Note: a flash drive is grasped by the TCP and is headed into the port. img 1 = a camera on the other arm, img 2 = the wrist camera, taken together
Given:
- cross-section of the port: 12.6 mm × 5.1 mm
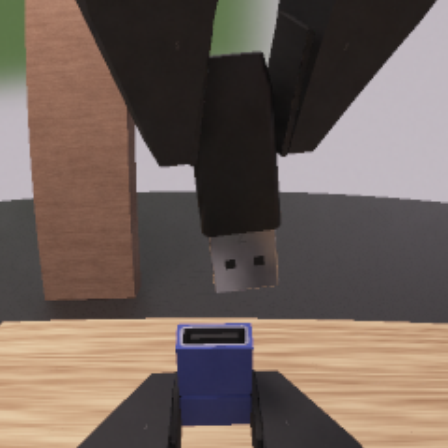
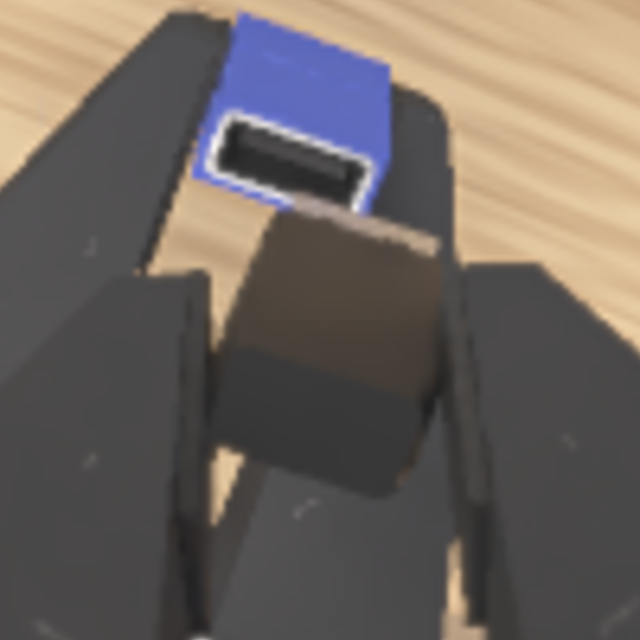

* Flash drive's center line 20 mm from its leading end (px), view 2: (341, 311)
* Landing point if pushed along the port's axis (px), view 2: (360, 182)
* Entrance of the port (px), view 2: (289, 166)
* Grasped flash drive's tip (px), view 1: (246, 284)

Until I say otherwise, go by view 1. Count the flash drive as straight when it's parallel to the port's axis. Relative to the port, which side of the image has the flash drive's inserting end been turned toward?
Right
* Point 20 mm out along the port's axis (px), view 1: (213, 250)

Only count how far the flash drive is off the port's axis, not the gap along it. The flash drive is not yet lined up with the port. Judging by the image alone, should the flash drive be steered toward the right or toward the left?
Toward the left

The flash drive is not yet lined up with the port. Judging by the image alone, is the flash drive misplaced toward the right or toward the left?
Toward the right

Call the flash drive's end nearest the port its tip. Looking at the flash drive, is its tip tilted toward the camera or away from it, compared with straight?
toward

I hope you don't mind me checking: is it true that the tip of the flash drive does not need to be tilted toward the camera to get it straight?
Yes
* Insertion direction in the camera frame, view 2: [-0.09, -0.48, 0.87]

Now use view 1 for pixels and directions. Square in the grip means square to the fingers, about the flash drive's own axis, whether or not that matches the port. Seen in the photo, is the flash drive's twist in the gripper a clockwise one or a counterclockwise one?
It's a clockwise twist.

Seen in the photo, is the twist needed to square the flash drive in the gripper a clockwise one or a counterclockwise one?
It's a counterclockwise twist.
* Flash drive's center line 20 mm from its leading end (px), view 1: (236, 184)
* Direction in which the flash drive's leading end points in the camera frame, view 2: [-0.05, -0.32, 0.95]
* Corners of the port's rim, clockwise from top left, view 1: (183, 328), (244, 327), (246, 343), (182, 344)
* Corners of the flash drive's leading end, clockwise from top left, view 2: (296, 191), (438, 238), (421, 289), (279, 242)
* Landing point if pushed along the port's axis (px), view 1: (244, 332)
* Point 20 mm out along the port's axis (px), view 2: (277, 268)
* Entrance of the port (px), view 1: (214, 335)
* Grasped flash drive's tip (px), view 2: (358, 240)
